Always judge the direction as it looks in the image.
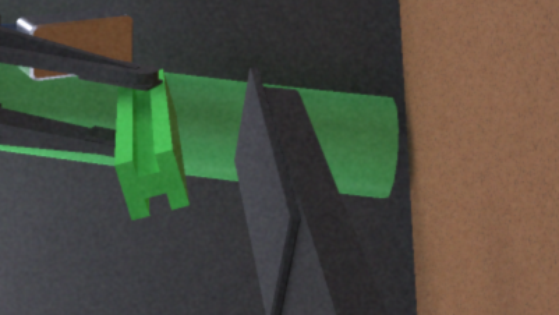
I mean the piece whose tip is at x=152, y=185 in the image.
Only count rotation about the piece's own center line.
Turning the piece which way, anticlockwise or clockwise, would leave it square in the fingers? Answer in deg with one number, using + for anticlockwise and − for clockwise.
-17
